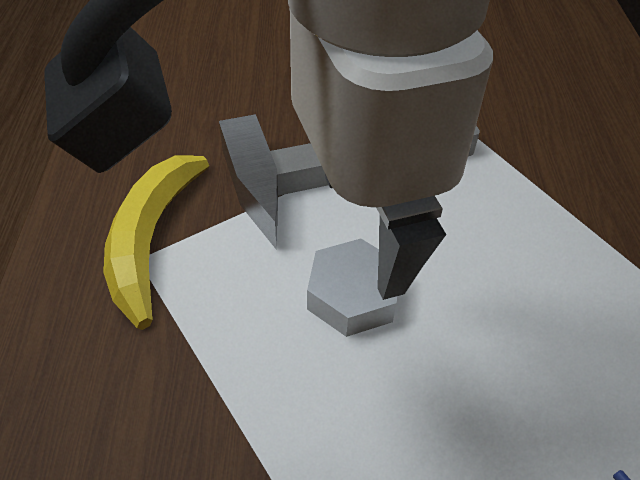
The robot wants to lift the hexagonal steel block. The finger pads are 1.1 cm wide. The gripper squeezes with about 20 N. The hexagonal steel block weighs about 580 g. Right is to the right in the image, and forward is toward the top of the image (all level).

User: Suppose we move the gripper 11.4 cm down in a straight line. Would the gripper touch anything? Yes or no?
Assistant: Yes
